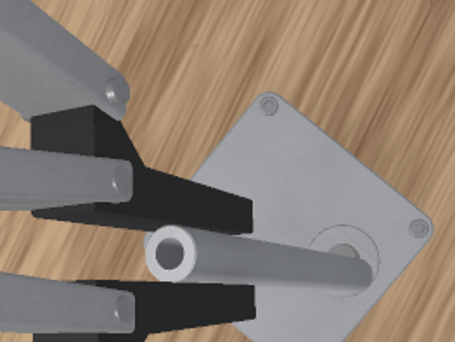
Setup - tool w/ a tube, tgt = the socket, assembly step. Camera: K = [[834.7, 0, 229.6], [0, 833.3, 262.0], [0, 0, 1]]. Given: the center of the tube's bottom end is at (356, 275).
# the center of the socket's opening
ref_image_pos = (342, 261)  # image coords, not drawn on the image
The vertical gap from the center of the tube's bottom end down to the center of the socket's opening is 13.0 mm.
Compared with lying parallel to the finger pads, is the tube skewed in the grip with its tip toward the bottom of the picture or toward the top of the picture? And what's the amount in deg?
0°
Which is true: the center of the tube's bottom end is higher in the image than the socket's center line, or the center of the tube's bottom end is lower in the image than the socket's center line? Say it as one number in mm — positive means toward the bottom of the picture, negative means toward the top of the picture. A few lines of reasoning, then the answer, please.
Tip at (356, 275), socket at (342, 261)
Gap along the axis ≈ 13.0 mm
Pushed straight in, it lands at (353, 273)
Its miss has a component of 12.5 px toward the bottom of the picture
Scale that way ≈ 2.93 px/mm
Offset = 12.5 / 2.93 = 4.3 mm
So: 4.3
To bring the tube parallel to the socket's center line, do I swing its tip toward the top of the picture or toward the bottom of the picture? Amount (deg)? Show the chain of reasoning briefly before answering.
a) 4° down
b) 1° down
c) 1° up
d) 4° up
Tip at (356, 275)
50 mm back along its center line: (304, 269)
If it were straight, that would be at (370, 281)
The difference has a component of 11.8 px toward the top of the picture
At about 3.72 px/mm, that's 11.8 / 3.72 = 3.2 mm
Its tail end leans asin(3.2 / 50) = 4° that way, so its tip points toward the bottom of the picture
So: d
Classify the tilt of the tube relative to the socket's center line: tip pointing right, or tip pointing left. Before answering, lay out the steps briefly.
Tip at (356, 275)
50 mm back along its center line: (304, 269)
If it were straight, that would be at (370, 281)
The difference has a component of 65.1 px left
At about 3.76 px/mm, that's 65.1 / 3.76 = 17.3 mm
Its tail end leans asin(17.3 / 50) = 20° that way, so its tip points right
So: right
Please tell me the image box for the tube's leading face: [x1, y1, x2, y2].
[339, 258, 372, 292]
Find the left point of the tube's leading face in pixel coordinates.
(339, 275)
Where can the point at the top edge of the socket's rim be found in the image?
(342, 243)
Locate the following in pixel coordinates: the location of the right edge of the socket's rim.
(360, 261)
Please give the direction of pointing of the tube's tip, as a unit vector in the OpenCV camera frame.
[0.42, 0.05, 0.91]
